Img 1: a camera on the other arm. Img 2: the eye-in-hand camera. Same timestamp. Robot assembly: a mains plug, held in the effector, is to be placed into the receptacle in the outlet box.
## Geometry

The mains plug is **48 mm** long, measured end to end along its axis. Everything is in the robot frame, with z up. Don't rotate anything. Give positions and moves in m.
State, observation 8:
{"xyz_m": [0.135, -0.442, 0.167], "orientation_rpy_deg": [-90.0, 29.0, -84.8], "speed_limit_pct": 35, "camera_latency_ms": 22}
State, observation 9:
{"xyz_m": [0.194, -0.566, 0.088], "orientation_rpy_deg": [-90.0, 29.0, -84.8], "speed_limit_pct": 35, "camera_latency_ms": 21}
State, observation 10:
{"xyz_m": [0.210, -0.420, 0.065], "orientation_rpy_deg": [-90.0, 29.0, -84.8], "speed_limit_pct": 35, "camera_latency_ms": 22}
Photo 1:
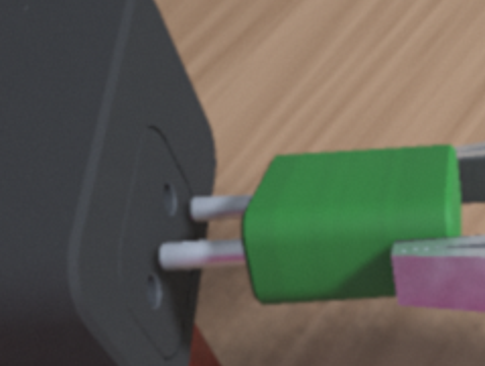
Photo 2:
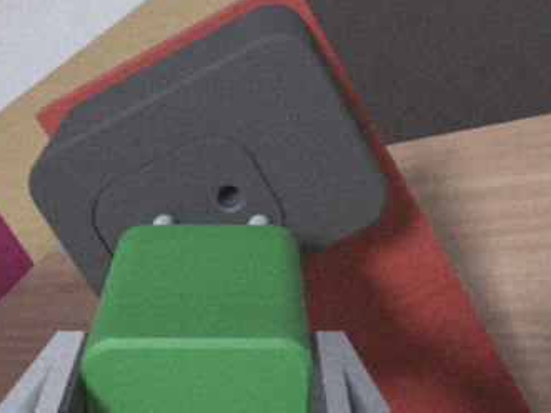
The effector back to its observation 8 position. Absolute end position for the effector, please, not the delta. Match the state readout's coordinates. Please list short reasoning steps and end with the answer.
Now at [0.210, -0.420, 0.065]
Move by [-0.075, -0.022, 0.102]
x: 0.210 - 0.075 = 0.135
y: -0.420 - 0.022 = -0.442
z: 0.065 + 0.102 = 0.167
=> [0.135, -0.442, 0.167]
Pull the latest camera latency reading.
22 ms
